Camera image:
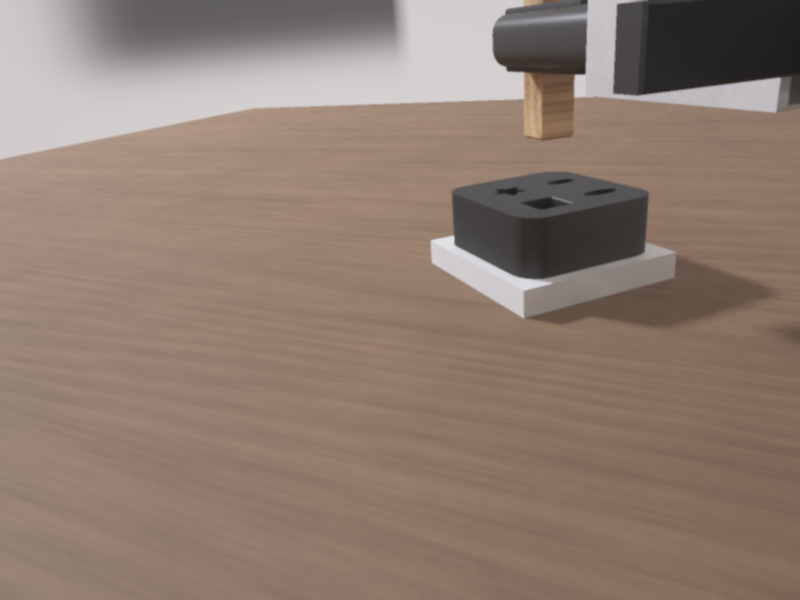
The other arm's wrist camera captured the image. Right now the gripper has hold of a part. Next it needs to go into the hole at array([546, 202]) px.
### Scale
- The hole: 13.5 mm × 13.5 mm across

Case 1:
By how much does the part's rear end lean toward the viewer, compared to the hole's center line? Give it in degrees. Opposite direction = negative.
0
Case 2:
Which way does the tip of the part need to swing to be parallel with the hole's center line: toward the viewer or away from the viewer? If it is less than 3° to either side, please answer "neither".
neither
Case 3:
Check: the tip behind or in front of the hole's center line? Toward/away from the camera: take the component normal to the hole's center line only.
in front
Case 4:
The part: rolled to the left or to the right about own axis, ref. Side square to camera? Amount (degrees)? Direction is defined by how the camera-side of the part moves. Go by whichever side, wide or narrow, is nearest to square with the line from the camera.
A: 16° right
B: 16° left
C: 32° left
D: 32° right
D
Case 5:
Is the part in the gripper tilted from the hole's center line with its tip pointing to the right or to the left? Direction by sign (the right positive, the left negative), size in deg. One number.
0
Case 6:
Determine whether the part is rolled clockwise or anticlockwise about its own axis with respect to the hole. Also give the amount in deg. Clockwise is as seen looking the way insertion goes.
clockwise, 4°
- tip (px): (548, 137)
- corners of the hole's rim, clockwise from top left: (519, 202), (550, 196), (573, 203), (541, 209)
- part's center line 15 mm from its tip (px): (548, 89)
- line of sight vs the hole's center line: 76°
